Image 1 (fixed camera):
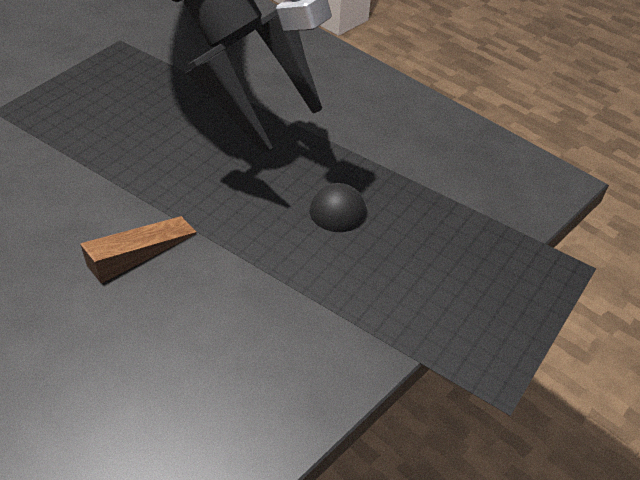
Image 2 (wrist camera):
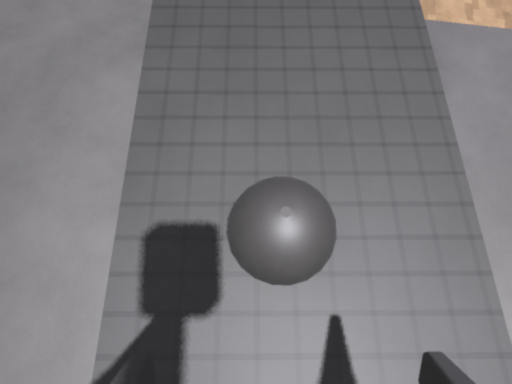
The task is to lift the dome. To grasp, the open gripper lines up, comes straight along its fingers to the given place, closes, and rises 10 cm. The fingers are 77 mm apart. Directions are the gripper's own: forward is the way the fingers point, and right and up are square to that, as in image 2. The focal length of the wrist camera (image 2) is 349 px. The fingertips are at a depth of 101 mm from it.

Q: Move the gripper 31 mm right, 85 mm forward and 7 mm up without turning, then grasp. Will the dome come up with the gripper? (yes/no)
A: no

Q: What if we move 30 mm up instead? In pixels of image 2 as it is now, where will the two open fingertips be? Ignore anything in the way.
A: (145, 275) and (436, 276)
